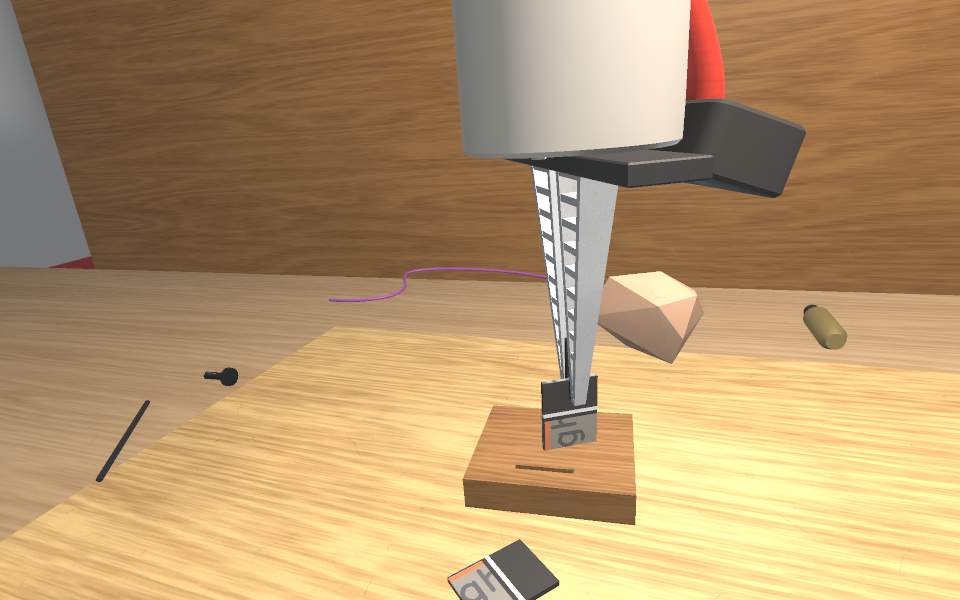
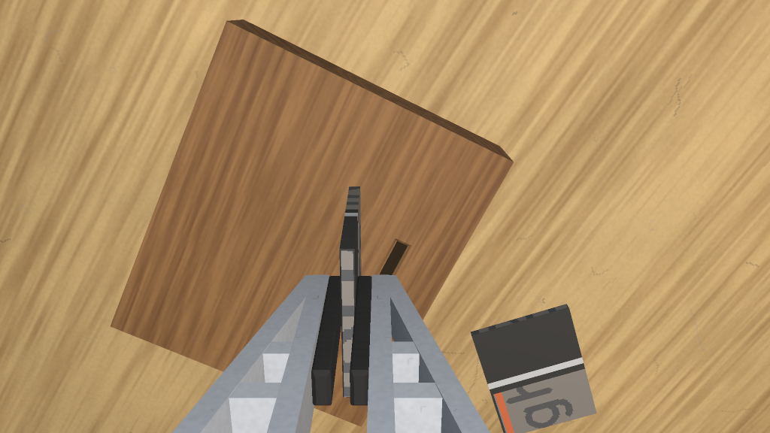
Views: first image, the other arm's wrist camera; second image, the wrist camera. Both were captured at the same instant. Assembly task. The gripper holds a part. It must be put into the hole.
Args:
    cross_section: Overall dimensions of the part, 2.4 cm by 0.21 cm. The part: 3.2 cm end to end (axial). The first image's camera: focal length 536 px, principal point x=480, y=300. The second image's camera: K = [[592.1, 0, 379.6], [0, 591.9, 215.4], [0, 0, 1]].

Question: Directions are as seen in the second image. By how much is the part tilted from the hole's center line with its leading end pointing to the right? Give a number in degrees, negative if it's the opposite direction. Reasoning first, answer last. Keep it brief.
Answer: Leading end at x=355, y=245
30 mm back along its center line: x=349, y=320
If it were straight, that would be at x=347, y=322
The difference has a component of 1.3 px to the right
At about 6.81 px/mm, that's 1.3 / 6.81 = 0.2 mm
Its rear end leans asin(0.2 / 30) = 0° that way
Final answer: 0
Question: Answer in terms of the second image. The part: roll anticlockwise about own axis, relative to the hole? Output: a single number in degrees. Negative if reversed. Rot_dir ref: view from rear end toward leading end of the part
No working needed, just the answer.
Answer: 26
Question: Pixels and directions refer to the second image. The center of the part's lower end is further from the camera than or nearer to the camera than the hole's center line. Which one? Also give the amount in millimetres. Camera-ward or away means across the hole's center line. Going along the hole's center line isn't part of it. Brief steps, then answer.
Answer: The second image: leading end at x=355, y=245, hole at x=376, y=292
The first image: leading end at x=569, y=444, hole at x=543, y=468
Let g be the gap along the axis, d the offset away from the second image's camera, and s the offset to the right in the second image
s ≈ -4.7 mm
In the second image it looks -9.0 mm out along the axis: 0.45 g + 0.89 d + 0.04 s = -9.0
In the first image it looks 9.6 mm out along the axis: 0.8 g - 0.15 d - 0.58 s = 9.6
Solving: g = 6.2 mm, d = -13.0 mm
Final answer: 13.0 mm nearer
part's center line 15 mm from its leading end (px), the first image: x=569, y=414
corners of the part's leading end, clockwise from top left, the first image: x=542, y=448, x=594, y=438, x=596, y=441, x=543, y=451
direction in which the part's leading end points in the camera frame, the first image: [0.06, 0.94, 0.33]
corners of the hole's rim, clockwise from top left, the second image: x=396, y=241, x=407, y=246, x=357, y=340, x=345, y=335
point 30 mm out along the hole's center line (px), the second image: x=374, y=375
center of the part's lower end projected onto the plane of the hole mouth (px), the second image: x=356, y=234
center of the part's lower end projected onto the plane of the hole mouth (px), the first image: x=569, y=456
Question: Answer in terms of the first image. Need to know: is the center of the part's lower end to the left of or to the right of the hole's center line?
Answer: right
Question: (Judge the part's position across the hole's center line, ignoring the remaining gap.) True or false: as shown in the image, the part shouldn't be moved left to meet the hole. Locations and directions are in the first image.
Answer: False
